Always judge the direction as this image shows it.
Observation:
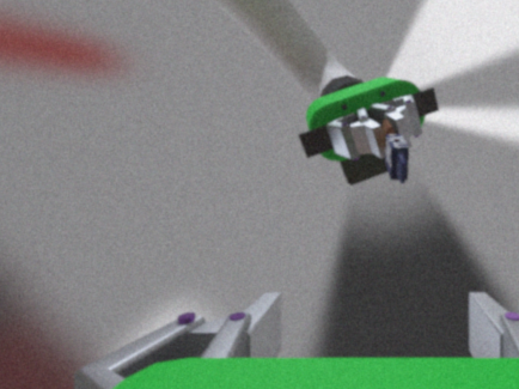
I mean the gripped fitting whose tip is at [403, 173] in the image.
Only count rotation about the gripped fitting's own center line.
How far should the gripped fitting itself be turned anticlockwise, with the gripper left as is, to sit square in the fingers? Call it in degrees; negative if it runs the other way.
17
